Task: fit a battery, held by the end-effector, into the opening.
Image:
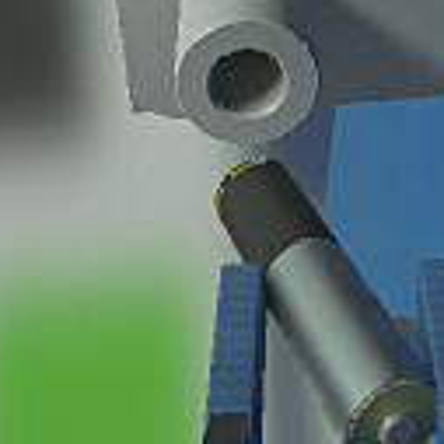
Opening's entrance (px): (247, 84)
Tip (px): (253, 192)
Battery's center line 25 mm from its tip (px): (313, 290)
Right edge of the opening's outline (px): (284, 82)
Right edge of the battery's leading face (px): (290, 181)
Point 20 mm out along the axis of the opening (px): (251, 144)
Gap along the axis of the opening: 27.4 mm
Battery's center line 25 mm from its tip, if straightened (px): (259, 302)
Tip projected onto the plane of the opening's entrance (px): (247, 103)

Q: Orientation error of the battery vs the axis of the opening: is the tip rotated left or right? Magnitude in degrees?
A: 19° left

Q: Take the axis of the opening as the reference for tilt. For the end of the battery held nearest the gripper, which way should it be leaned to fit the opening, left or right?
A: left

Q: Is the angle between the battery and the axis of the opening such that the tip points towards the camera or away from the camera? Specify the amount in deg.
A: 1° away

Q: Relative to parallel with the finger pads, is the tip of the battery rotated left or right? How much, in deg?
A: 24° left

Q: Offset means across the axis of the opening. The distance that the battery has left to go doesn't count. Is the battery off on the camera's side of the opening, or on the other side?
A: the other side
